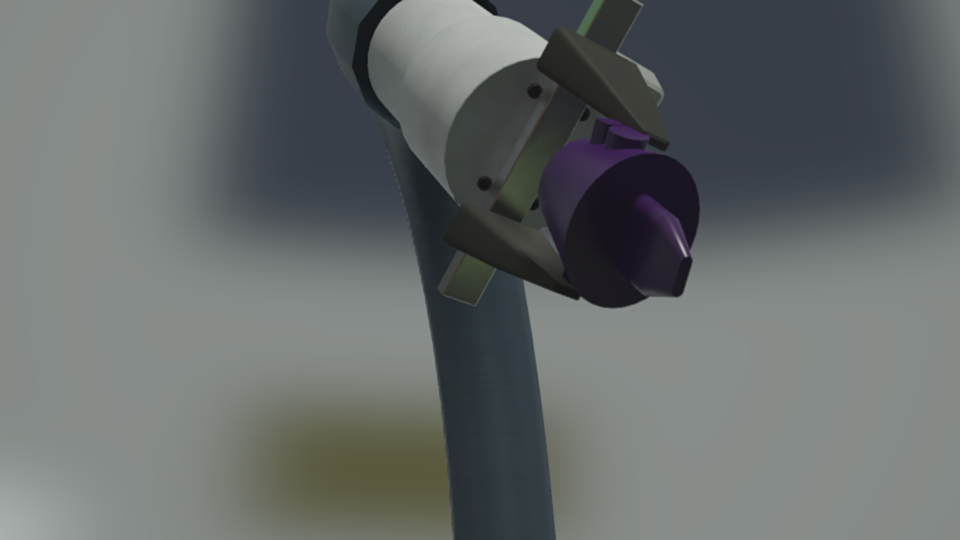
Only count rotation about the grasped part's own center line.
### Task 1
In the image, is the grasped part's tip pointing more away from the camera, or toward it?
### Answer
Toward
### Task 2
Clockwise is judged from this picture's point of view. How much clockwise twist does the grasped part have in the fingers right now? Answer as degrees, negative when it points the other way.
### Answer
-18
